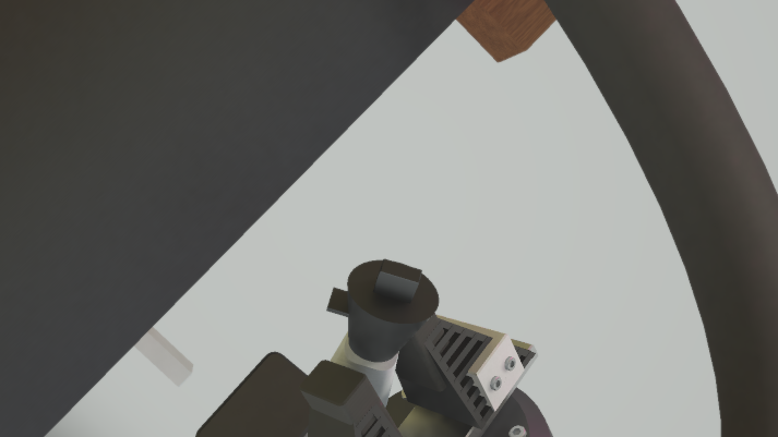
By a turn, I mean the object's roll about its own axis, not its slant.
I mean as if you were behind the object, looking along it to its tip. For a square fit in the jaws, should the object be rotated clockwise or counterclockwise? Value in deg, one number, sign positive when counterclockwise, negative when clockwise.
22.6

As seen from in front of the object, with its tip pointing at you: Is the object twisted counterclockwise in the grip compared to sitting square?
yes

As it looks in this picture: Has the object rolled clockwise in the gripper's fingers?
no
